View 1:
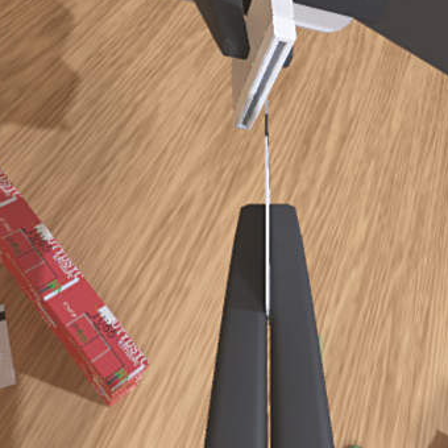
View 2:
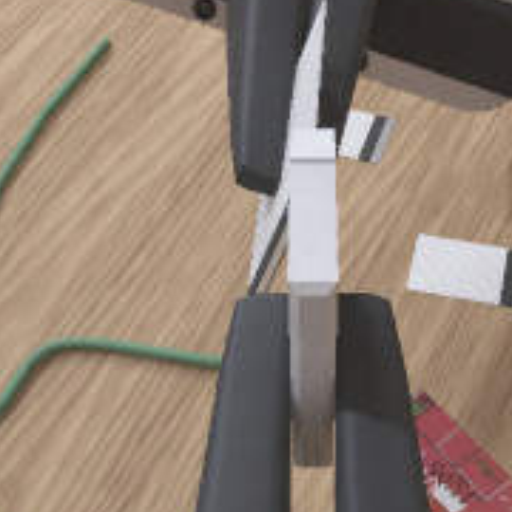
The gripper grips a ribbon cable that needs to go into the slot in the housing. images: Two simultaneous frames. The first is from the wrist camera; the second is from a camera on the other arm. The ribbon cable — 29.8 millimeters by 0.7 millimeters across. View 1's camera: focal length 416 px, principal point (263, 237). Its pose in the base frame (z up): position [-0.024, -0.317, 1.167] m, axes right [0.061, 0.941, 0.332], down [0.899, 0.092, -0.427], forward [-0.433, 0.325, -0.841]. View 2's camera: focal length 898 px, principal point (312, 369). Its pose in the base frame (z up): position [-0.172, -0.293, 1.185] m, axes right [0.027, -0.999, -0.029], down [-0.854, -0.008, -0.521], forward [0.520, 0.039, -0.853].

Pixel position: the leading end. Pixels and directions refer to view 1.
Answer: (267, 135)
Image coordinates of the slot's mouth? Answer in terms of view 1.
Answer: (260, 90)
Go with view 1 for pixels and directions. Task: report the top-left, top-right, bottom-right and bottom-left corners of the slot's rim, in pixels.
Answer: (279, 41), (286, 43), (246, 127), (240, 126)
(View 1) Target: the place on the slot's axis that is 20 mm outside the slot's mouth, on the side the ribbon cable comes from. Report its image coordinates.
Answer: (265, 162)
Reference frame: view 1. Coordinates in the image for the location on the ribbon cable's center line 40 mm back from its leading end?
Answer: (268, 281)
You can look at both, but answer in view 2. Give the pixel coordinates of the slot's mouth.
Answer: (312, 238)
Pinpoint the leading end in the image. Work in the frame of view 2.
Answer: (272, 276)
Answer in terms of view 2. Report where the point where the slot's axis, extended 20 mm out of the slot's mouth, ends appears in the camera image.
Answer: (312, 136)
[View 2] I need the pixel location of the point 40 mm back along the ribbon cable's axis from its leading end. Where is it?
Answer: (291, 104)
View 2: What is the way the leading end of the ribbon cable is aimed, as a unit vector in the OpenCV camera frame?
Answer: [-0.05, 0.78, -0.62]
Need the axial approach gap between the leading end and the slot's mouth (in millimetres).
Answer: 4.3 mm
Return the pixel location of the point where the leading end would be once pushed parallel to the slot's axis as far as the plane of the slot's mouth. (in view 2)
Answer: (272, 299)
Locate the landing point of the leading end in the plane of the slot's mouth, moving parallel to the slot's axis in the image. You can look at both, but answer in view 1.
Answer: (266, 121)
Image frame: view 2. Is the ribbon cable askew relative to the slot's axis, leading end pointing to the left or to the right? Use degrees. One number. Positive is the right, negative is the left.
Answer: -3
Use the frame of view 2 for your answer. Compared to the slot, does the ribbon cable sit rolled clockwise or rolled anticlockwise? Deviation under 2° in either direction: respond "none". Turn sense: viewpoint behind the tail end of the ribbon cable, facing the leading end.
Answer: Anticlockwise
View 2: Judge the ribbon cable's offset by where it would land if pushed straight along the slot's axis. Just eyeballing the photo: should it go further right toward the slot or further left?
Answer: It should go further right.
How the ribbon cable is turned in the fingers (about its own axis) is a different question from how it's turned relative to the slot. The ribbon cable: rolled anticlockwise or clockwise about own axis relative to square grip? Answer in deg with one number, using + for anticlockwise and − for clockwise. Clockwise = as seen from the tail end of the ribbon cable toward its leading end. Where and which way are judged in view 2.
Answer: 1
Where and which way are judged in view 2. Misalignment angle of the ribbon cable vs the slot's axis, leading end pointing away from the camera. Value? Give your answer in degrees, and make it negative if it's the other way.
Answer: -1
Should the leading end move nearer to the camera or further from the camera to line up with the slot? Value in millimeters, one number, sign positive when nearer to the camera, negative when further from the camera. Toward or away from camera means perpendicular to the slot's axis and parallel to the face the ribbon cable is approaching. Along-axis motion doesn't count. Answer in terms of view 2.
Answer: 11.9
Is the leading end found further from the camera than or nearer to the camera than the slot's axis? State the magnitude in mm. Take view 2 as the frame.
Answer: Further, 11.9 mm
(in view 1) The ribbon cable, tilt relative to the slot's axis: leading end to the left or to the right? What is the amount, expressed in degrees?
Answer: Right, 3°
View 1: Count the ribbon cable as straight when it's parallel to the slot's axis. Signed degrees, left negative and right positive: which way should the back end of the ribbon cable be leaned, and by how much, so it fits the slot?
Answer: +3°
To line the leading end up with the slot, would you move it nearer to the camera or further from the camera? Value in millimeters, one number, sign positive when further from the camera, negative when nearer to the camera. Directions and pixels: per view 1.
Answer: -12.9
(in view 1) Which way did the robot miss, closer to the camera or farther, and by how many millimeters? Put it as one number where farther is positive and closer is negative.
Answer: +12.9 mm
